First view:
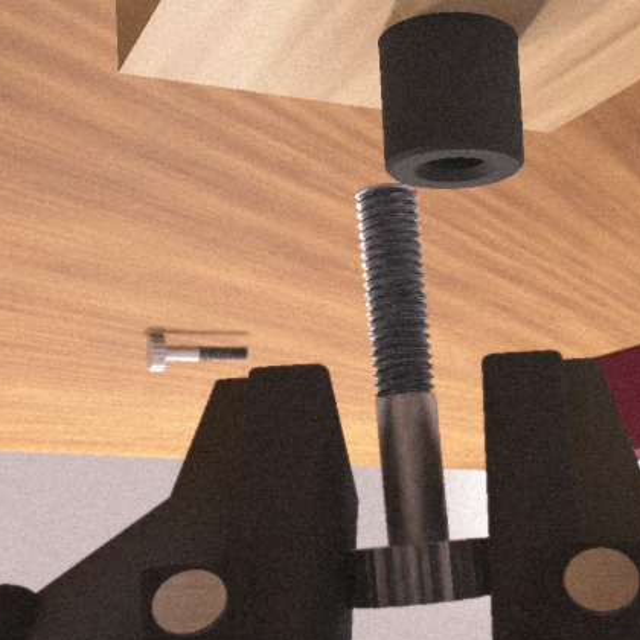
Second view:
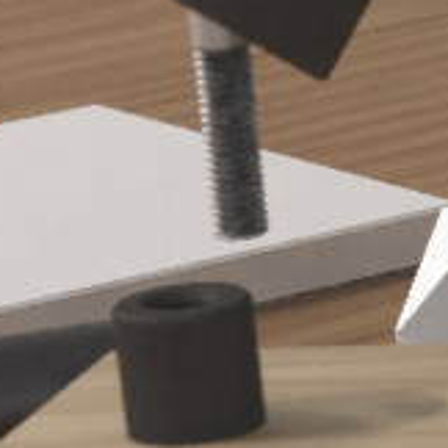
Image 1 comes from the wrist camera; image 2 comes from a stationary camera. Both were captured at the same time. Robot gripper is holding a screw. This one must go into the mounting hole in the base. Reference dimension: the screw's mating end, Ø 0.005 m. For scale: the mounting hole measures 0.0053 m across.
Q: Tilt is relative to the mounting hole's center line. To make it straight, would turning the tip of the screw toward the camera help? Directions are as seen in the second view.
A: Yes

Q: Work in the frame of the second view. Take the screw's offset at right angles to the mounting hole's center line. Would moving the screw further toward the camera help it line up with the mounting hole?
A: Yes

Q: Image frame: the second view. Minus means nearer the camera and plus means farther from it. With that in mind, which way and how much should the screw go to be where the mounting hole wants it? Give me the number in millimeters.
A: -6.5 mm

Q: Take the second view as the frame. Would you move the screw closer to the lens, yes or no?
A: Yes

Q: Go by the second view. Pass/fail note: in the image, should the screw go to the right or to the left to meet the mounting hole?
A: To the left

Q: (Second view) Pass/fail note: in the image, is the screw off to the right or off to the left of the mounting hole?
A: Off to the right

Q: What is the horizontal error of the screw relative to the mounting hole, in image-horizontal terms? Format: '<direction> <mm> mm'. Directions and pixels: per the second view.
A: right 5.7 mm
